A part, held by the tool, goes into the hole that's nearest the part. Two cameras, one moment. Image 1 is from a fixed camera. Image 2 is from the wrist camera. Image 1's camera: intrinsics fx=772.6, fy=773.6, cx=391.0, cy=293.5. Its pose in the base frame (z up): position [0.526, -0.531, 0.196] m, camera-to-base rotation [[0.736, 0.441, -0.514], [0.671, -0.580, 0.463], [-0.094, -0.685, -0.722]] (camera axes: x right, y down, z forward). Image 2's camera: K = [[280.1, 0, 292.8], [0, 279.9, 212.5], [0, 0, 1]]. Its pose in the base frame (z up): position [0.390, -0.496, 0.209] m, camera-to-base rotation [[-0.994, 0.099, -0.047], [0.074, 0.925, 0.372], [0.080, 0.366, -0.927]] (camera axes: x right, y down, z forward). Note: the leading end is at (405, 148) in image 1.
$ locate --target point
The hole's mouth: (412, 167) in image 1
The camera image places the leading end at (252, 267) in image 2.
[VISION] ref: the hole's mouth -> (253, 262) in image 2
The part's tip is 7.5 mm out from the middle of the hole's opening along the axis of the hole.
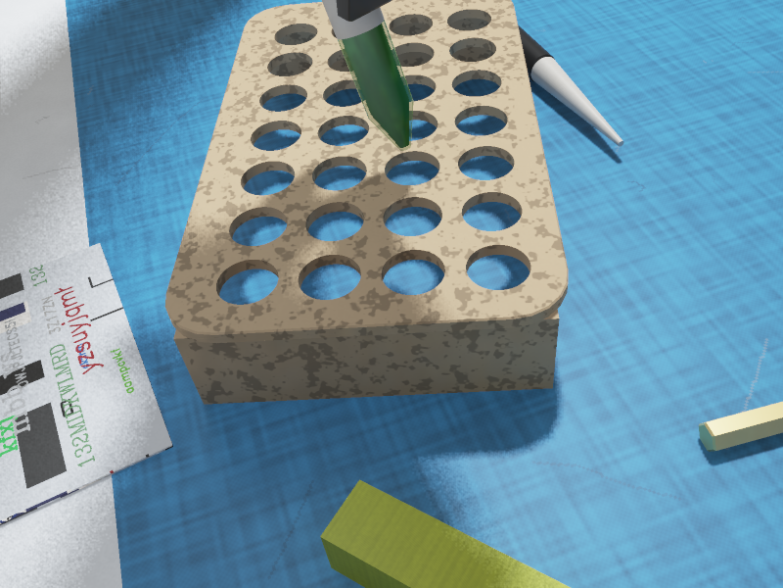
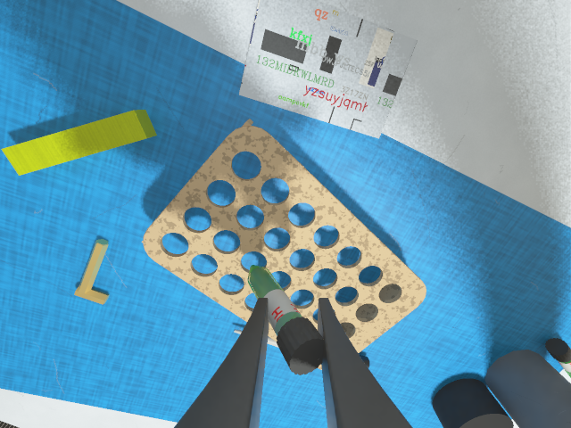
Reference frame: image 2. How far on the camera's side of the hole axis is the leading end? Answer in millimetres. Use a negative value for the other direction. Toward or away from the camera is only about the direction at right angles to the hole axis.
1.8
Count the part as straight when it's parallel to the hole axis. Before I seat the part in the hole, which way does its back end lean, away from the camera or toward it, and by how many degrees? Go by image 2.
Toward the camera, by 4 degrees.
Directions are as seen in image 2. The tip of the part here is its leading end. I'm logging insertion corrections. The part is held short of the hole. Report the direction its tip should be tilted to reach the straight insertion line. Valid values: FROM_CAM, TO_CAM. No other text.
TO_CAM
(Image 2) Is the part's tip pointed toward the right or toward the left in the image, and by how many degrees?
Toward the left, 20°
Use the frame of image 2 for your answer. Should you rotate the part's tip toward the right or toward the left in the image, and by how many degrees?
Toward the right, 20°
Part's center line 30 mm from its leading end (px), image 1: (363, 38)
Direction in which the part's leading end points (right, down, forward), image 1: [0.34, 0.80, 0.50]
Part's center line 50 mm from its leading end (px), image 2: (290, 327)
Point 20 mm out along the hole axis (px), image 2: (251, 283)
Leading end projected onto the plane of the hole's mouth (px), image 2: (253, 260)
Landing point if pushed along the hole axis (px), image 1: (407, 171)
